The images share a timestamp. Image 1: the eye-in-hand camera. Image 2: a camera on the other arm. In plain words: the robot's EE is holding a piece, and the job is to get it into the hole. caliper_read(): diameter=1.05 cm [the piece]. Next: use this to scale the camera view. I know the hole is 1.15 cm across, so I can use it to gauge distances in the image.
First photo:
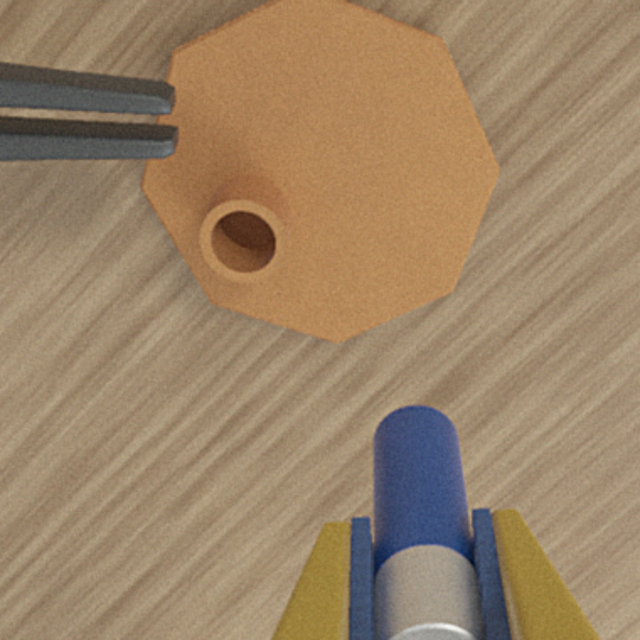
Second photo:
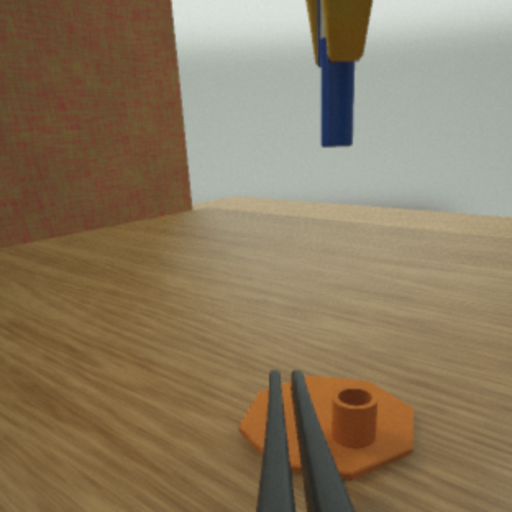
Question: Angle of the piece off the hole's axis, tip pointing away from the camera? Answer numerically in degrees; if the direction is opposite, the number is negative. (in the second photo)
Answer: 0
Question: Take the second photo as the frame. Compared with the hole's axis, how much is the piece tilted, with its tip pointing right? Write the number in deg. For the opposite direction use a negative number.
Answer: 0
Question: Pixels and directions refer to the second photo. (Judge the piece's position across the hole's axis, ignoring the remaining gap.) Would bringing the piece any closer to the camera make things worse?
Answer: No
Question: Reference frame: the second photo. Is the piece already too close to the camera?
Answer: No
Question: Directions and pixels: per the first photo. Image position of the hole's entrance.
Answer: [243, 242]
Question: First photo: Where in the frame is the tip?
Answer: [415, 441]
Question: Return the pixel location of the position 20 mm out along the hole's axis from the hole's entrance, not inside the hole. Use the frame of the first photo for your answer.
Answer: [232, 282]
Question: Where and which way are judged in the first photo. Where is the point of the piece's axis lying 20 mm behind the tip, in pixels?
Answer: [422, 529]
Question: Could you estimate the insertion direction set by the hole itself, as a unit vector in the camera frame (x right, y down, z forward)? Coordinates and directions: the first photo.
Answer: [-0.09, -0.51, 0.86]
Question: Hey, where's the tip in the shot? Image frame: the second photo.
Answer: [336, 146]
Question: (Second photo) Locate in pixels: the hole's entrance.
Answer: [354, 396]
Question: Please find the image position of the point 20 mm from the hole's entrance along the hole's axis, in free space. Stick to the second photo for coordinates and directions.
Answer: [356, 343]
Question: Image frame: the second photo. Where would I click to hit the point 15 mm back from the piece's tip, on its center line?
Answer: [337, 95]
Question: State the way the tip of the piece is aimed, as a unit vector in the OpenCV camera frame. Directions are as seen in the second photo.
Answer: [0.04, 0.92, 0.39]
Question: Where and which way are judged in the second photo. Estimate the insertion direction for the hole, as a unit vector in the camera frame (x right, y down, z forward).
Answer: [0.04, 0.92, 0.39]
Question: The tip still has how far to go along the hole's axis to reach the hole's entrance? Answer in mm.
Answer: 79 mm
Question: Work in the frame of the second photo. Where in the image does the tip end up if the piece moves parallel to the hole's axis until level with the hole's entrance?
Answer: [334, 361]
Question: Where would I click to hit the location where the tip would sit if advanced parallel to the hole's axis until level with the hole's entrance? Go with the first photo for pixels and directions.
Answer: [400, 232]
